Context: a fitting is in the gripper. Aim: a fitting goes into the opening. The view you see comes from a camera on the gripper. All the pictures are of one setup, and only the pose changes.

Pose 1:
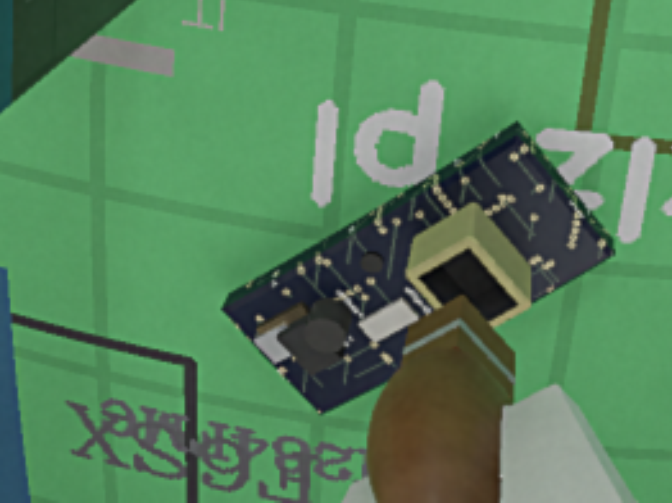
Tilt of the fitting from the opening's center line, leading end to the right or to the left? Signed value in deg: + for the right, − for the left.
0
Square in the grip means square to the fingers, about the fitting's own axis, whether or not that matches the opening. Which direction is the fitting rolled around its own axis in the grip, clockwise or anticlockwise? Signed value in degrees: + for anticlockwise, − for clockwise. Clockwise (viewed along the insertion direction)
0
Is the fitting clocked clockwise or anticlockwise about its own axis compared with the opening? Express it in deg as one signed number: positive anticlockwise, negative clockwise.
0
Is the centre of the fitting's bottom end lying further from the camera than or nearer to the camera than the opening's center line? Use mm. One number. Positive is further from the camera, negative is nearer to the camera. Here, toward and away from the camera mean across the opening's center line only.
0.0
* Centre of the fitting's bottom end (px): (462, 336)
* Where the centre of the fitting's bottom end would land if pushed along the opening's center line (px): (467, 291)

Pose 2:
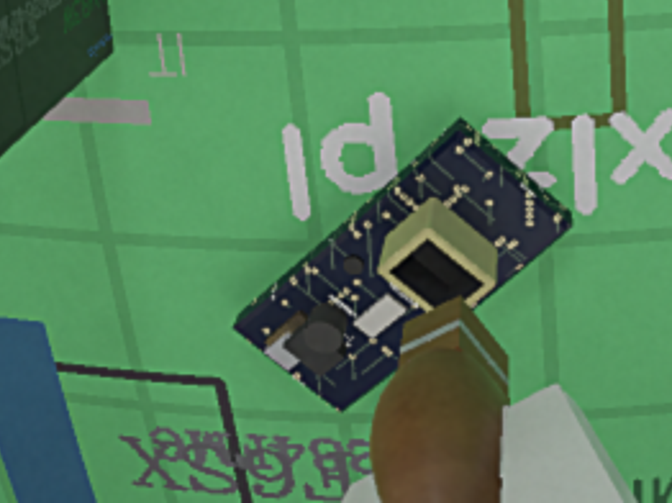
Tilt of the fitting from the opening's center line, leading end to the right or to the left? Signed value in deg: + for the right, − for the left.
-2
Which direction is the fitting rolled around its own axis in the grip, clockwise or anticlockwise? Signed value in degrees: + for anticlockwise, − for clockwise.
-4
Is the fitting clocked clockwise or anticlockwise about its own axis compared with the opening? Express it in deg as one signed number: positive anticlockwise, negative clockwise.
-14
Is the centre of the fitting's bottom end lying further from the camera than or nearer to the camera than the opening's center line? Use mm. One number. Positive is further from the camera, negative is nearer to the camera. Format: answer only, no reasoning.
-7.2
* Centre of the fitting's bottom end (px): (456, 337)
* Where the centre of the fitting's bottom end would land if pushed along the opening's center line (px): (466, 247)

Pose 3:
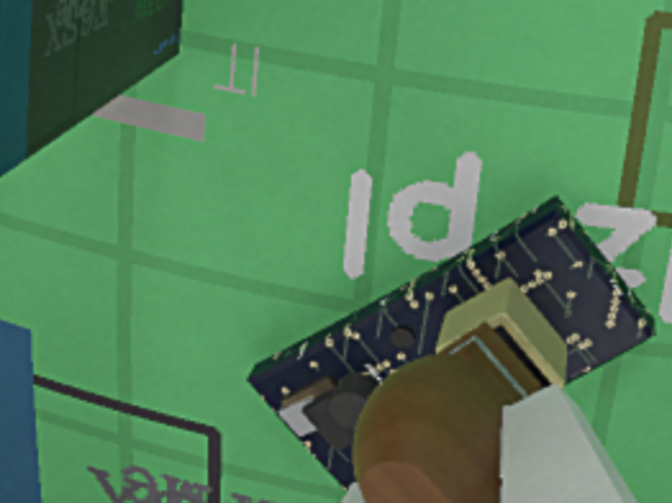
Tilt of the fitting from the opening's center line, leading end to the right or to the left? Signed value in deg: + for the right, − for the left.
+7
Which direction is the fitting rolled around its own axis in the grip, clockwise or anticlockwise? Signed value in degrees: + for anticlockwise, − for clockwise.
+5
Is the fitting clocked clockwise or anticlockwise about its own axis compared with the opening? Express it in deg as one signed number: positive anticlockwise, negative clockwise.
+5
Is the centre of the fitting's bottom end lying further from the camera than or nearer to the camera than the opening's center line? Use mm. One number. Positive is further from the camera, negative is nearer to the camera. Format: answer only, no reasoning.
-1.6
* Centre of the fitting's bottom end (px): (489, 368)
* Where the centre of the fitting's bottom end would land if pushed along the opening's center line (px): (490, 359)

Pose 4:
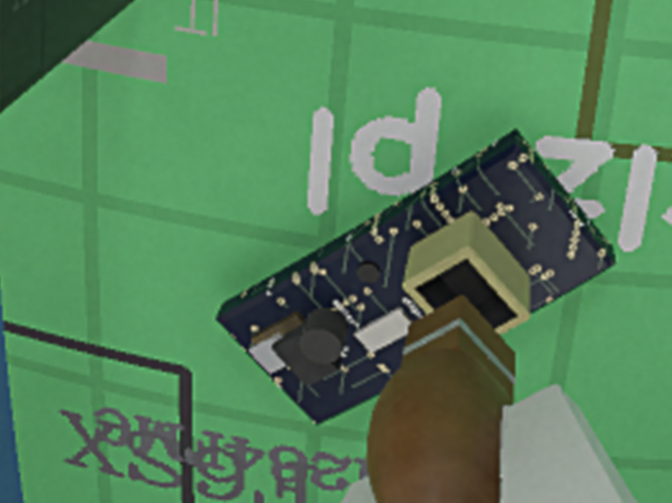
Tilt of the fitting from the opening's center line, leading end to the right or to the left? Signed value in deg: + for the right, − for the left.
0
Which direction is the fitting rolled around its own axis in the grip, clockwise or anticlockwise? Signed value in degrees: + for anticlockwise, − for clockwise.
0
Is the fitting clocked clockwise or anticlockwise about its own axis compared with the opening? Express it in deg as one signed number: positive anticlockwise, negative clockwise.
0
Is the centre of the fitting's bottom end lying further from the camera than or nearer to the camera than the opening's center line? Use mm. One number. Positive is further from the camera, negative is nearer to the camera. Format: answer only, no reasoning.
0.0
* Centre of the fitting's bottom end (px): (462, 336)
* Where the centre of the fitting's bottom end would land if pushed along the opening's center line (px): (466, 302)

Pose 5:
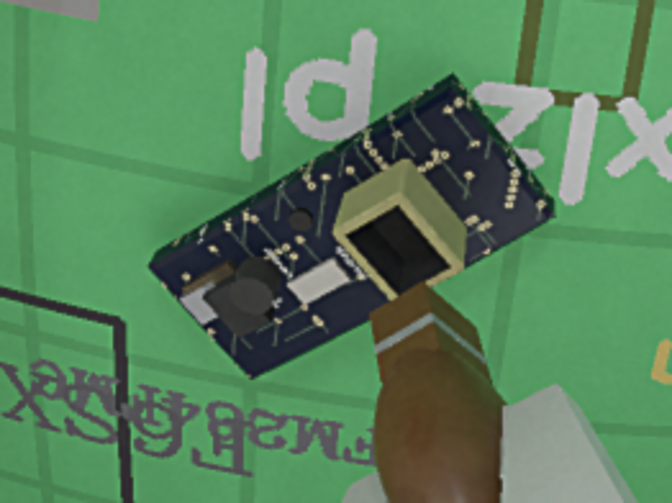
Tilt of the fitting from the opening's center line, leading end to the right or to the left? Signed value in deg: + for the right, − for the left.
-14
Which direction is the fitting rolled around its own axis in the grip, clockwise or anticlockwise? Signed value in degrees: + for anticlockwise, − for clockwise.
-1
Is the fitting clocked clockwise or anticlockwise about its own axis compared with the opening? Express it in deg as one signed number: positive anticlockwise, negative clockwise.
0
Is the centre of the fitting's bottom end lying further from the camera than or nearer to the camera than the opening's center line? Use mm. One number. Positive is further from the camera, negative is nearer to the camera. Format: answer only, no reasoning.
+5.3
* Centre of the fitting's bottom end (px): (423, 318)
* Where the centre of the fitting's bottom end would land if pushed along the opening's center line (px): (427, 284)

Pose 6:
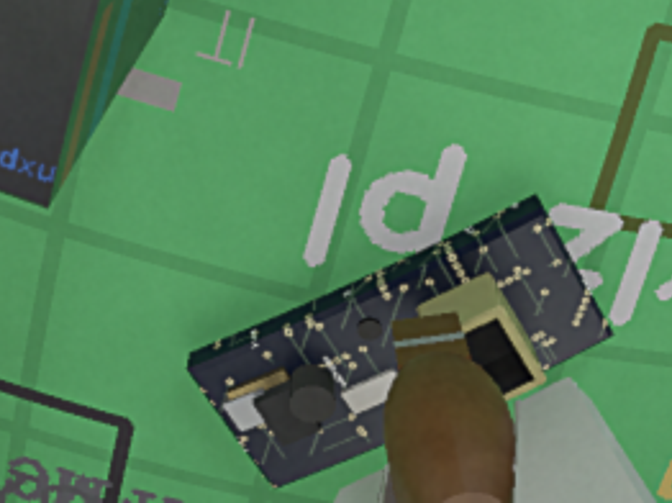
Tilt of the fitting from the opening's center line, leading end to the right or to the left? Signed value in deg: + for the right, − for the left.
0
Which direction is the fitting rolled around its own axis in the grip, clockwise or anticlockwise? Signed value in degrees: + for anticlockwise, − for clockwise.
-31
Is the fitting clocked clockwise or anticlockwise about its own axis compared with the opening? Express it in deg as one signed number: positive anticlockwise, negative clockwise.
-20
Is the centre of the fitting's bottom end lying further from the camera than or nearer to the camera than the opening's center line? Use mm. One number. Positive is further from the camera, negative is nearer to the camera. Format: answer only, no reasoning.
-5.6
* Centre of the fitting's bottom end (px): (428, 350)
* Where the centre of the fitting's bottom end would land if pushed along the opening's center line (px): (427, 346)

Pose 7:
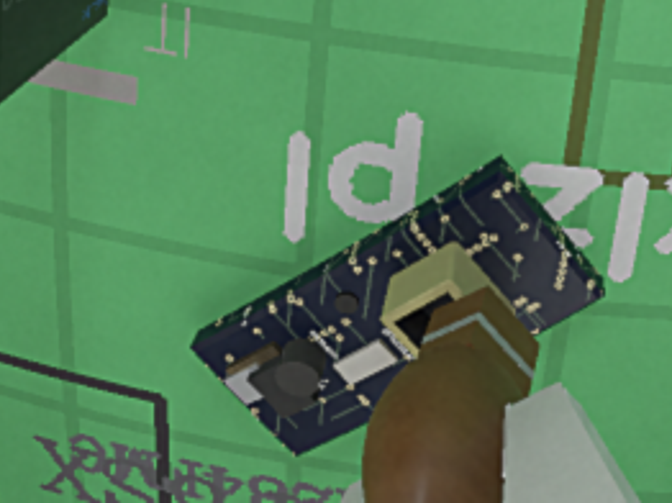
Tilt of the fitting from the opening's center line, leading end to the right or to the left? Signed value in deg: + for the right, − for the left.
+7
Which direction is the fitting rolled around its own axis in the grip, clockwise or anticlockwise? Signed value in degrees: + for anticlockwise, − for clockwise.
0
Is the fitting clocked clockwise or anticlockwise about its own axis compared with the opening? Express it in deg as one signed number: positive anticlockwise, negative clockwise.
0
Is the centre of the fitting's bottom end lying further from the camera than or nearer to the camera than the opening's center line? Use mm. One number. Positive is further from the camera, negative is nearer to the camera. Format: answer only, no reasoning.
-3.6
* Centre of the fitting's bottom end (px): (488, 325)
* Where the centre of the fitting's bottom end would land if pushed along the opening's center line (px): (488, 321)

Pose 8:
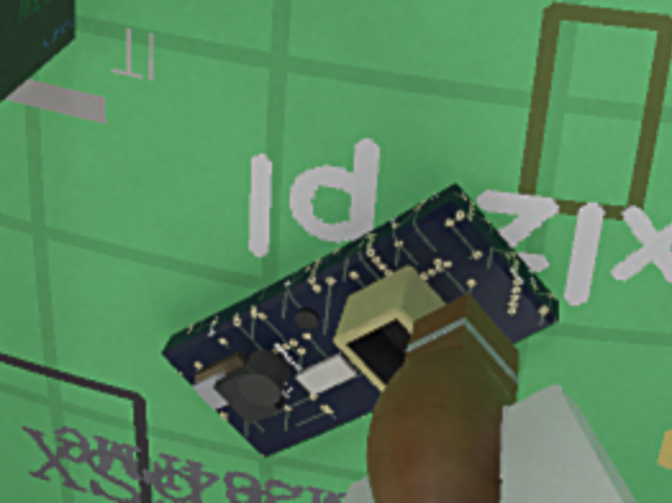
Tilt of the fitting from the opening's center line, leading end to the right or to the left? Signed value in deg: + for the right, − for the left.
-1
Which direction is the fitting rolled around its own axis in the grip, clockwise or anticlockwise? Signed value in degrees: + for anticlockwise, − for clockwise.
-1
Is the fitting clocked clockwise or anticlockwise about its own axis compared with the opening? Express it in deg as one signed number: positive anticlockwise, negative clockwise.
-1
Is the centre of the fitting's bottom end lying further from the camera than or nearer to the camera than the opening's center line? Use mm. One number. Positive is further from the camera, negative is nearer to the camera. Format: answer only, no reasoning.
-9.1
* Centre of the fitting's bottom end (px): (467, 334)
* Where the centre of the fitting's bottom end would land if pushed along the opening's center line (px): (468, 328)
